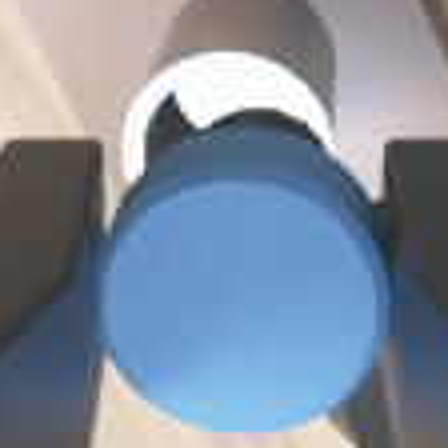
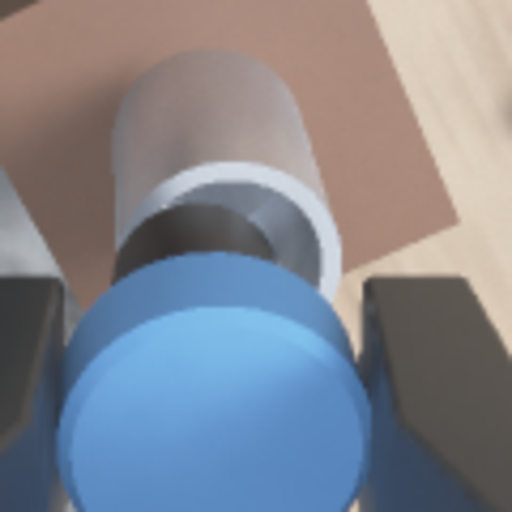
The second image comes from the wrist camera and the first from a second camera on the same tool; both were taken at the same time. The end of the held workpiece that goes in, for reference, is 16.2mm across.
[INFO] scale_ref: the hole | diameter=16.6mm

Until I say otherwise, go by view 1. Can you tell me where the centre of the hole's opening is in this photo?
(227, 154)
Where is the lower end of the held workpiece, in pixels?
(259, 179)
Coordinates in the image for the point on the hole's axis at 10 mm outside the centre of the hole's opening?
(219, 191)
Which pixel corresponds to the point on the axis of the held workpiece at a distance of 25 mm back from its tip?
(242, 289)
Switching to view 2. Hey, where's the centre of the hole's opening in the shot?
(229, 267)
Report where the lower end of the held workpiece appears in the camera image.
(195, 279)
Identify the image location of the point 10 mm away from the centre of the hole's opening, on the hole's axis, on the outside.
(238, 319)
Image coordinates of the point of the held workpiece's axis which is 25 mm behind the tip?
(214, 428)
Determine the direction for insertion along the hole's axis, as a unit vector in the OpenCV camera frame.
[-0.06, -0.49, 0.87]
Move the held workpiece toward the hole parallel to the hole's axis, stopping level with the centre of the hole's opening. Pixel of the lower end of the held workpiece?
(193, 258)
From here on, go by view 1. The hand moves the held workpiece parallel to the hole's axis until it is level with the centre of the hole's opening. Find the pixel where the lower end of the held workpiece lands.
(261, 164)
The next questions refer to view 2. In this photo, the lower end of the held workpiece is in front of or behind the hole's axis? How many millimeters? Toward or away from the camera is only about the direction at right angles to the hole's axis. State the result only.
in front, 1 mm
